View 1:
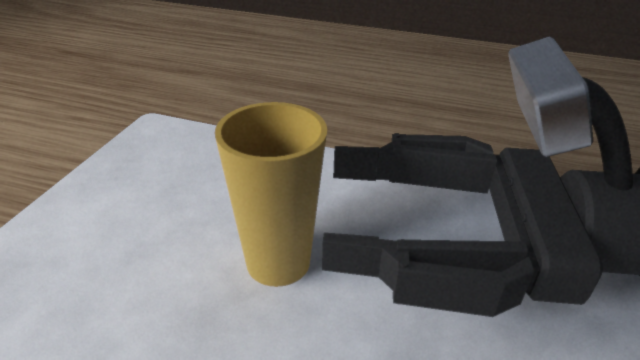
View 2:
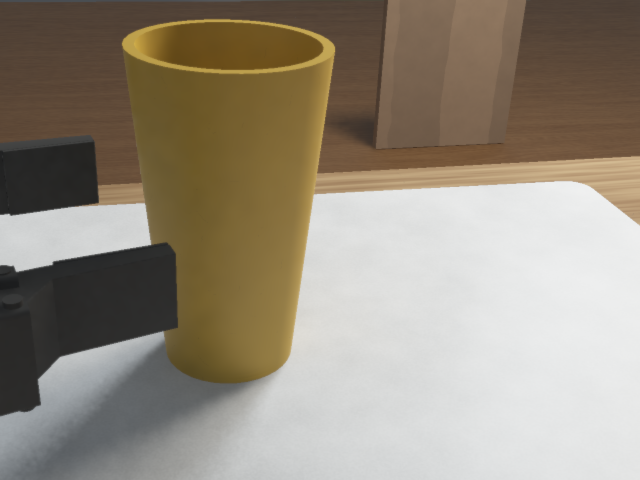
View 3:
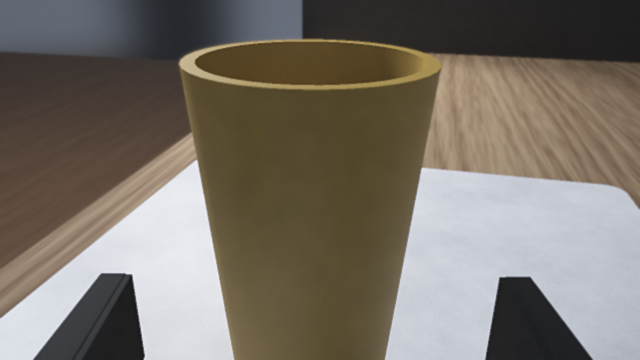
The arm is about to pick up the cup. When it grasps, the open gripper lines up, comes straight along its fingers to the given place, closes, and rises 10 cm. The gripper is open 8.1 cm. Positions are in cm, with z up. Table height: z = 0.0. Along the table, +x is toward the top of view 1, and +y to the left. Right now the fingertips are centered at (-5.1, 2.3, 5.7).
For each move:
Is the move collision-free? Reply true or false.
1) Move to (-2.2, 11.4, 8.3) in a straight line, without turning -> false
